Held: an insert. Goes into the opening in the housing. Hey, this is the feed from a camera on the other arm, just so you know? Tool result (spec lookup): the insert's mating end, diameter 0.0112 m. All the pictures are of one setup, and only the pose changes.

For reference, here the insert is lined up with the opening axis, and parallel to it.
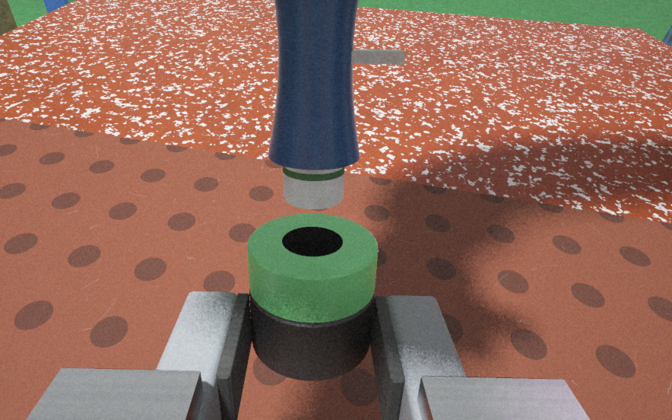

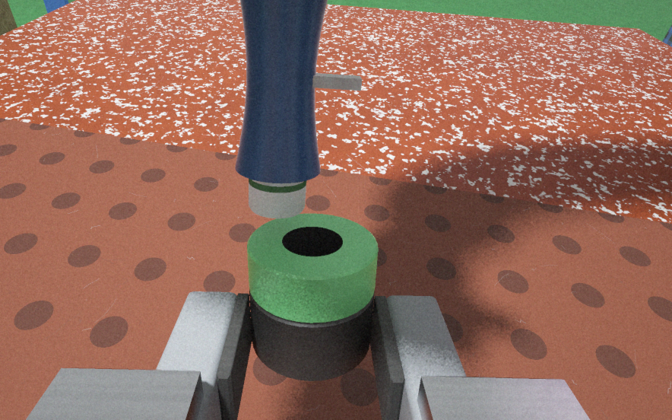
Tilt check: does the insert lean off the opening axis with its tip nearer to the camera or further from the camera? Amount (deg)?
0°
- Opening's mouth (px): [312, 240]
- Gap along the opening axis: 5 mm

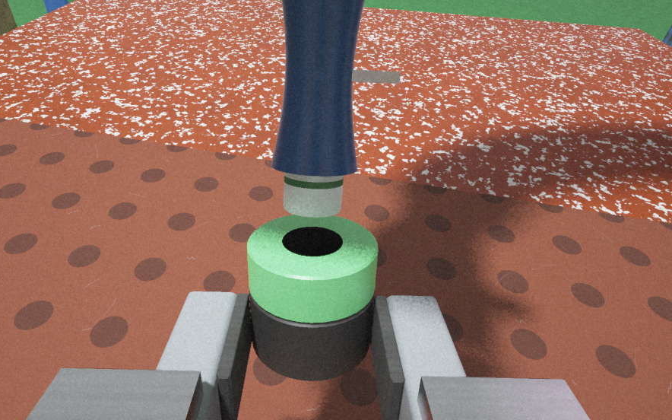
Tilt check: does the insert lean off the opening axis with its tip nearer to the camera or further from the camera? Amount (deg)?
Nearer, 8°
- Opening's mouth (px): [312, 240]
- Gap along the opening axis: 6 mm

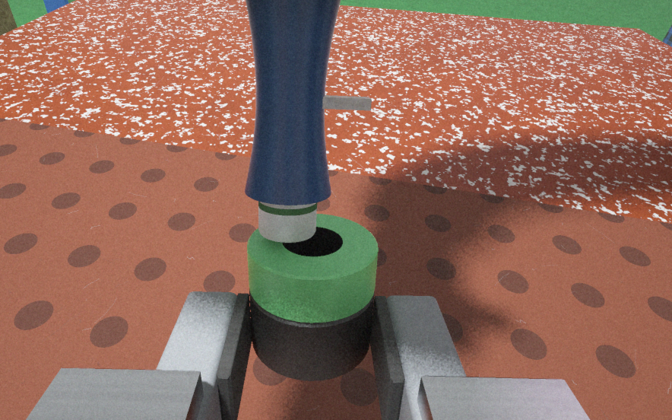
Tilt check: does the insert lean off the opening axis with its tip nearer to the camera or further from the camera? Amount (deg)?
Nearer, 5°
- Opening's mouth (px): [312, 240]
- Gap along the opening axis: 1 mm

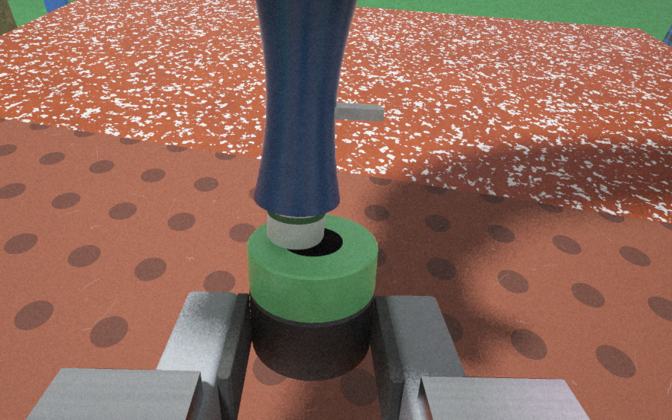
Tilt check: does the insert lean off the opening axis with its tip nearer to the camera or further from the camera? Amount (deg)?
Further, 1°
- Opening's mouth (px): [312, 240]
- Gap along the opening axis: 0 mm
